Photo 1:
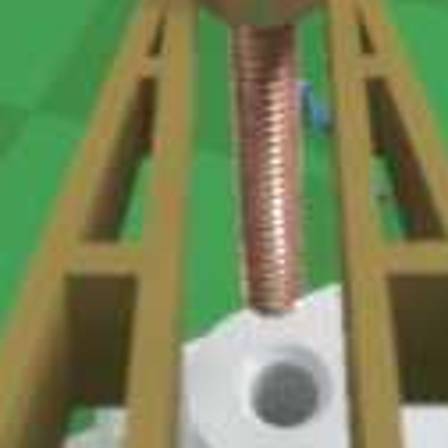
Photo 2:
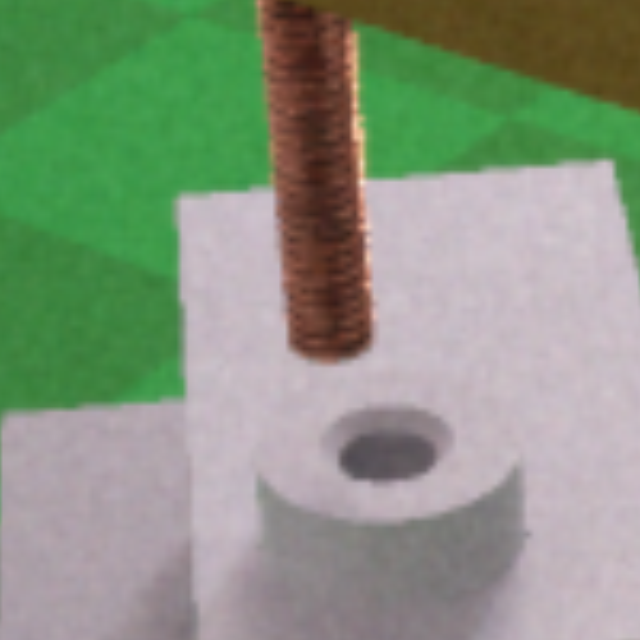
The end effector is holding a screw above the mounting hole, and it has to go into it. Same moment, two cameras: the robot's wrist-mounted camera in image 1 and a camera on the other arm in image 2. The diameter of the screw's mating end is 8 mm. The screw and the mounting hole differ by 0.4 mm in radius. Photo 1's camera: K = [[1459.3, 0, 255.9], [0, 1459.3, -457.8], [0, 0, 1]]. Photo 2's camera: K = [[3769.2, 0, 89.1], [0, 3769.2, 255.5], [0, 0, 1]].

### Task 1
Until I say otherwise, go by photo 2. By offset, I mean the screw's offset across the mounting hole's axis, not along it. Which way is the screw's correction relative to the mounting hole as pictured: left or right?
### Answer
Right

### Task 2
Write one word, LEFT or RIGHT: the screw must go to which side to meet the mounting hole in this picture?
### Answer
RIGHT

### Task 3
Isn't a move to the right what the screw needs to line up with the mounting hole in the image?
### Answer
Yes
